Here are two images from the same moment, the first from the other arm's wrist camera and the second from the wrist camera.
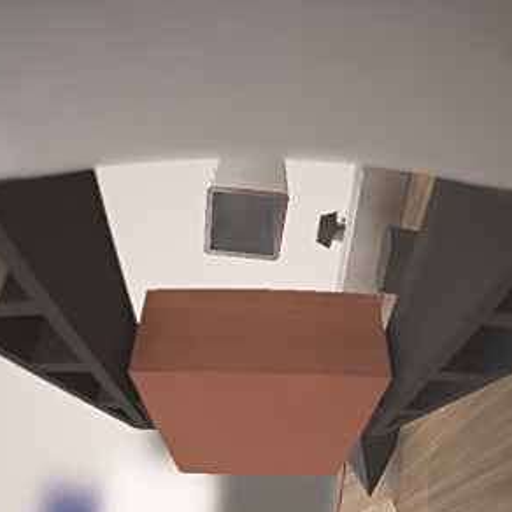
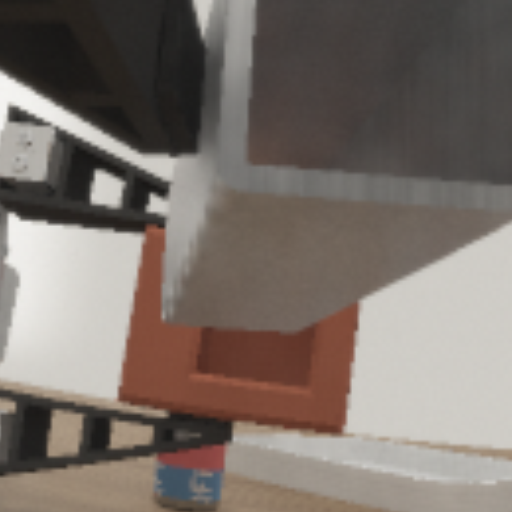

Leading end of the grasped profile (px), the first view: (244, 224)
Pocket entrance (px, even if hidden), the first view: (254, 368)
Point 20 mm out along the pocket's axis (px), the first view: (256, 314)
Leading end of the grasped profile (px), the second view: (236, 257)
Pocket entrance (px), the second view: (258, 324)
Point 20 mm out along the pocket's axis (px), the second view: (250, 314)
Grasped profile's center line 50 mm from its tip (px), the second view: (272, 207)
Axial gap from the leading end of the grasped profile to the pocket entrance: 65.1 mm
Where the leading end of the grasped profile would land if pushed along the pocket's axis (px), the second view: (263, 304)
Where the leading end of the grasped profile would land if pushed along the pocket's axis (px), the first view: (234, 369)
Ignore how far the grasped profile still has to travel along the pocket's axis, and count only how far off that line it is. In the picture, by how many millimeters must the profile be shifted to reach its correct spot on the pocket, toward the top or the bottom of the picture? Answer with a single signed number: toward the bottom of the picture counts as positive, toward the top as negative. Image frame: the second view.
+5.6 mm
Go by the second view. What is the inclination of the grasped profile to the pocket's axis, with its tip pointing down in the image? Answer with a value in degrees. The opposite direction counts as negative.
-2
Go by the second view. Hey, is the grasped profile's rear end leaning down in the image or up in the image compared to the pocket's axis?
Down
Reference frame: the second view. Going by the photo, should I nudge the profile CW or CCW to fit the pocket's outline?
Nudge it 6° CW.
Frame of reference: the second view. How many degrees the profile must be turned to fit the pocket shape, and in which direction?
6° clockwise
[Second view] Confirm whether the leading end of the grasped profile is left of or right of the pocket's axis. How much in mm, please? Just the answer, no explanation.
Right, 1.4 mm
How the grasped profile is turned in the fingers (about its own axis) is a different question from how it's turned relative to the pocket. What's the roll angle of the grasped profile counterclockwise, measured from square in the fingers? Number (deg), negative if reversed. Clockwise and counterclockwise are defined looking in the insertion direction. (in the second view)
0
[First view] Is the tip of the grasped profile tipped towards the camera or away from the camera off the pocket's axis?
Towards
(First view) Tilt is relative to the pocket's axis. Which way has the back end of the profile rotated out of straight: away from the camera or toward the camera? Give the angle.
Away from the camera, 13°
